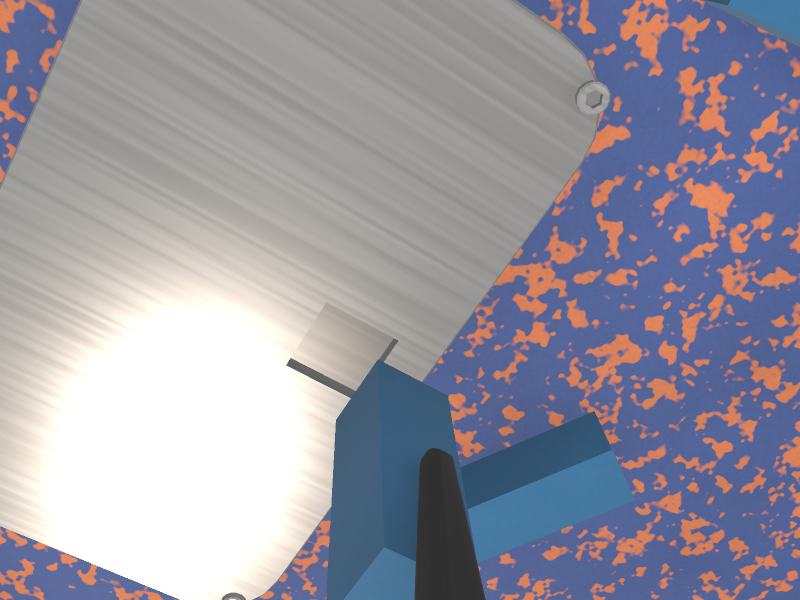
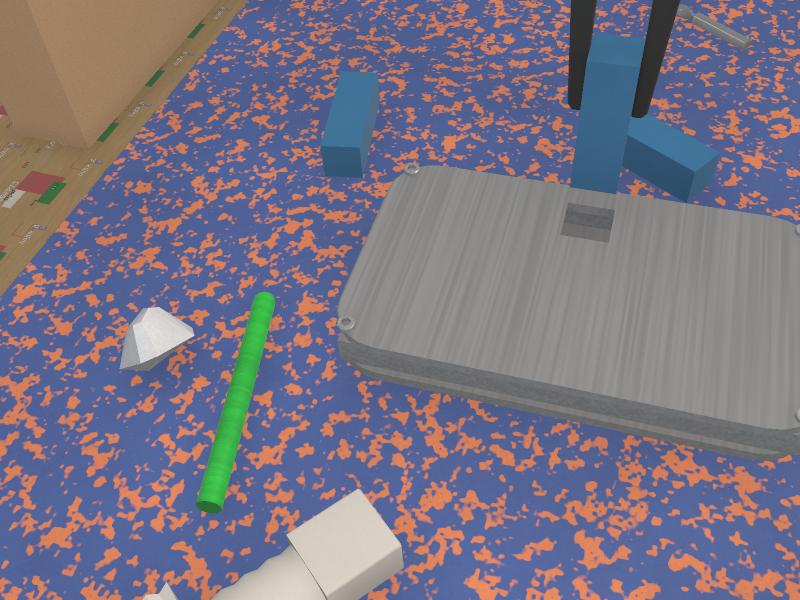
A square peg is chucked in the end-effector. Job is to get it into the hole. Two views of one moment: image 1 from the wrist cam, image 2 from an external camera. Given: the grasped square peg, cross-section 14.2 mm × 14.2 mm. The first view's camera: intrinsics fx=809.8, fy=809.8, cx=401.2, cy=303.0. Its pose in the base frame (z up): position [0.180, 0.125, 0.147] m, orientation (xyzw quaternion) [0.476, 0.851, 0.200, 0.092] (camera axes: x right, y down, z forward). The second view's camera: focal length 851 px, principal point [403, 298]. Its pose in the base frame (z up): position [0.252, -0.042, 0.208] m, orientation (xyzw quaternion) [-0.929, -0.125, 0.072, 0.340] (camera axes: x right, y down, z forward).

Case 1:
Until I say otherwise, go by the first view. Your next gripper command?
Move the square peg 9 mm left and 5 mm closer to the camera. Then slide it straight in.
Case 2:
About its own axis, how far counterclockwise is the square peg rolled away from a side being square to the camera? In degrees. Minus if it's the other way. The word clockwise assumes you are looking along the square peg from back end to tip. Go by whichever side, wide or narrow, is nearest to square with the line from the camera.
-34
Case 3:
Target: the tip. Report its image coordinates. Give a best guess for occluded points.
[391, 407]
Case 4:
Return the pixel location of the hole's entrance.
[341, 353]
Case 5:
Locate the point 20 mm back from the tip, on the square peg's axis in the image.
[395, 479]
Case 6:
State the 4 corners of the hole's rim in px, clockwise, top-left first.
[326, 301], [398, 340], [356, 401], [285, 365]
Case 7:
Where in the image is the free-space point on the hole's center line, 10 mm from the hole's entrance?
[340, 381]
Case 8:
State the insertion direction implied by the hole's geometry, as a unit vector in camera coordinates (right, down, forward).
[-0.03, -0.43, 0.90]
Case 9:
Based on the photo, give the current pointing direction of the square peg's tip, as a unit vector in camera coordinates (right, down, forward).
[-0.04, -0.43, 0.90]
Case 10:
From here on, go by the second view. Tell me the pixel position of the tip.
[596, 176]
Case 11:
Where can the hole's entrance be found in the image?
[587, 222]
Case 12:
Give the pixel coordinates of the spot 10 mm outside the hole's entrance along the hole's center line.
[591, 198]
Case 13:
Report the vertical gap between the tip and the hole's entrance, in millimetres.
10
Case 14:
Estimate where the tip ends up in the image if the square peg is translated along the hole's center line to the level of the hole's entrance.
[592, 200]
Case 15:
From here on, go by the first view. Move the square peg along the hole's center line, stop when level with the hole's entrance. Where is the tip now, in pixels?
[390, 377]
